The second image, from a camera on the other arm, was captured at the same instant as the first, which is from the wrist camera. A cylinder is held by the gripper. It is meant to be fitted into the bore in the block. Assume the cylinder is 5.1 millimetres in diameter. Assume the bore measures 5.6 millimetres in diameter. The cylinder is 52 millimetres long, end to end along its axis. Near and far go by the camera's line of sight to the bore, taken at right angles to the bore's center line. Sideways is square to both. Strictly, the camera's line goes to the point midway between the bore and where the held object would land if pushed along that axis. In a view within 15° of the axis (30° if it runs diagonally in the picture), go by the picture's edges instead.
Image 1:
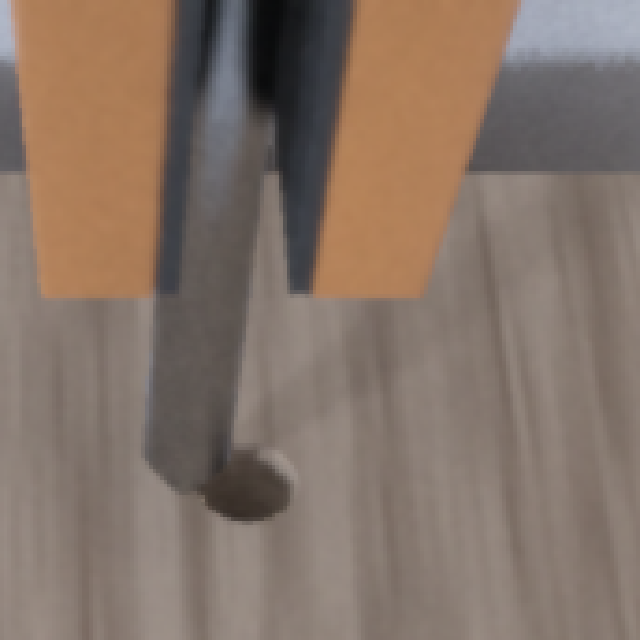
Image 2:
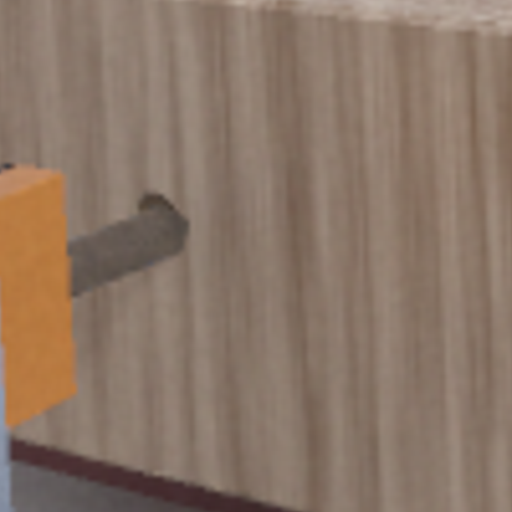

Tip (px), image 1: (183, 485)
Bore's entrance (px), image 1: (246, 482)
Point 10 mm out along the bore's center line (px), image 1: (263, 357)
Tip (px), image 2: (184, 224)
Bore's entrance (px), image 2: (156, 222)
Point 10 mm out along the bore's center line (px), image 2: (89, 247)
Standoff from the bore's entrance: 0.1 mm
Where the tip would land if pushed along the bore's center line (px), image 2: (185, 223)
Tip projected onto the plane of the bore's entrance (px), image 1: (183, 486)

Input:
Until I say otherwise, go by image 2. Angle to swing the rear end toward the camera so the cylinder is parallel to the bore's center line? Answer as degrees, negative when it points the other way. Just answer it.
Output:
0.0

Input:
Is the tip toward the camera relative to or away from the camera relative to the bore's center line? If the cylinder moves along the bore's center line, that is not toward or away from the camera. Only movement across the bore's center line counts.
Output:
Toward

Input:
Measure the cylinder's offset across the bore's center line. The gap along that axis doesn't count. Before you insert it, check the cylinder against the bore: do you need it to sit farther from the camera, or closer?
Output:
Farther

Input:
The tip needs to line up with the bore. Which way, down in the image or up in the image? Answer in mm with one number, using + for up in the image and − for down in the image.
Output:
1.2

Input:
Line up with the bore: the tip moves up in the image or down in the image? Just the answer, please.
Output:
Up
